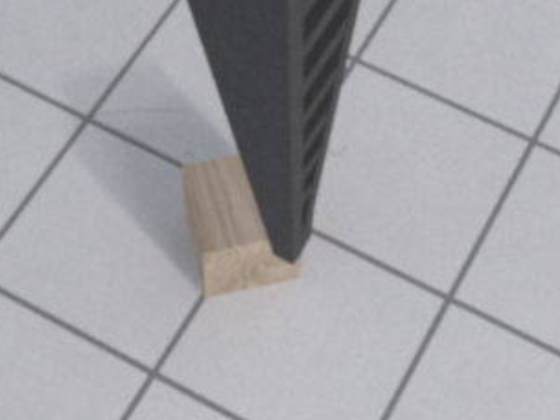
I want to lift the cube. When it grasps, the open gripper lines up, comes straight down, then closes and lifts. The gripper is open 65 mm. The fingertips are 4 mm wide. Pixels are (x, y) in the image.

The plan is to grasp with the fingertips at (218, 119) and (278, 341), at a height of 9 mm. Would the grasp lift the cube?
Yes.
